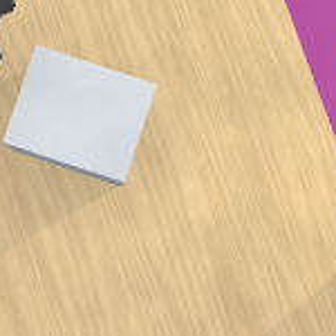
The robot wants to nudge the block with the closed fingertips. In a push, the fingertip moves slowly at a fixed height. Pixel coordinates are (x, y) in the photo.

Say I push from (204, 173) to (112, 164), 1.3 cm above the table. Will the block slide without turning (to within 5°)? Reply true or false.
false
